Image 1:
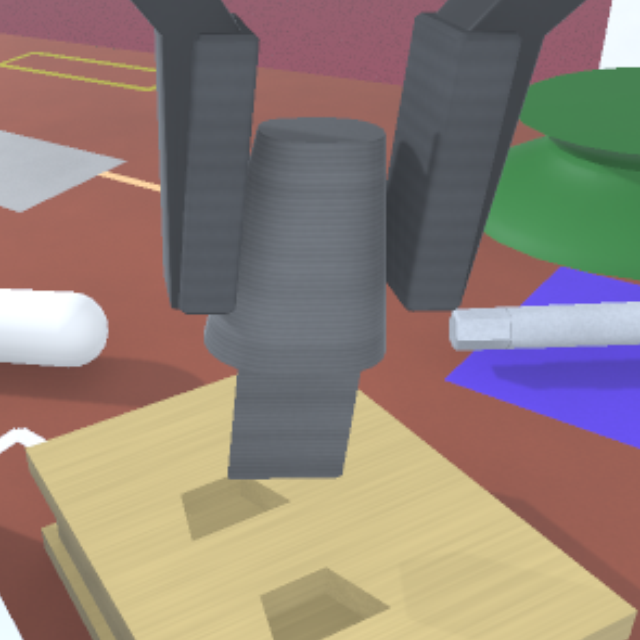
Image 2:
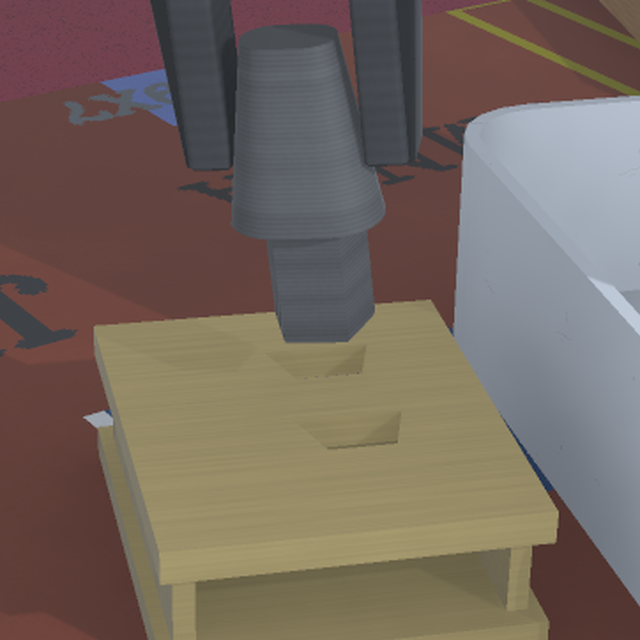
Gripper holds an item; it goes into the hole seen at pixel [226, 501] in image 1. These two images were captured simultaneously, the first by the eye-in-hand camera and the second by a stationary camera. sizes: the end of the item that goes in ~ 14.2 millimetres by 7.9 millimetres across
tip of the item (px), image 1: (277, 459)
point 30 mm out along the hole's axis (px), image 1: (218, 318)
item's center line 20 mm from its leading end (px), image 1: (295, 321)
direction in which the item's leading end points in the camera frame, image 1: [0.00, 0.87, 0.50]
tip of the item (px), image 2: (321, 329)
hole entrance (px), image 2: (355, 430)
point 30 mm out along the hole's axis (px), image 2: (361, 231)
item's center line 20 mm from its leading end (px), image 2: (306, 197)
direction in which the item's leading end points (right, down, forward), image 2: [0.08, 0.84, 0.54]
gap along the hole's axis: 12.0 mm
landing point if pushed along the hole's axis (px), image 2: (319, 406)
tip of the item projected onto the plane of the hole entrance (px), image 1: (277, 528)

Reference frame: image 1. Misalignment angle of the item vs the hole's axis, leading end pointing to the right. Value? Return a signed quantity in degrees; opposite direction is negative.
-6.1

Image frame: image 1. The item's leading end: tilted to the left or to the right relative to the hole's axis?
left

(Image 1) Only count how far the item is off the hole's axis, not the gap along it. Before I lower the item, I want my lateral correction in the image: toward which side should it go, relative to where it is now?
The left.

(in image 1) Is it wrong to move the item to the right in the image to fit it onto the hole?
Yes

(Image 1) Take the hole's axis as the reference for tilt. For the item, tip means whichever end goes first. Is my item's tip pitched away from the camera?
No.

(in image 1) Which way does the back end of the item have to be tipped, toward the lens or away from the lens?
Toward the lens

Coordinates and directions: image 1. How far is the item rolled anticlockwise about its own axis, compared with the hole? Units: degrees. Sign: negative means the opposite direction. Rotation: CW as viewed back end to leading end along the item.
-21.2

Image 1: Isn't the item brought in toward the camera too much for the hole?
Yes

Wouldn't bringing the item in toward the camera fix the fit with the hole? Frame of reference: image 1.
No
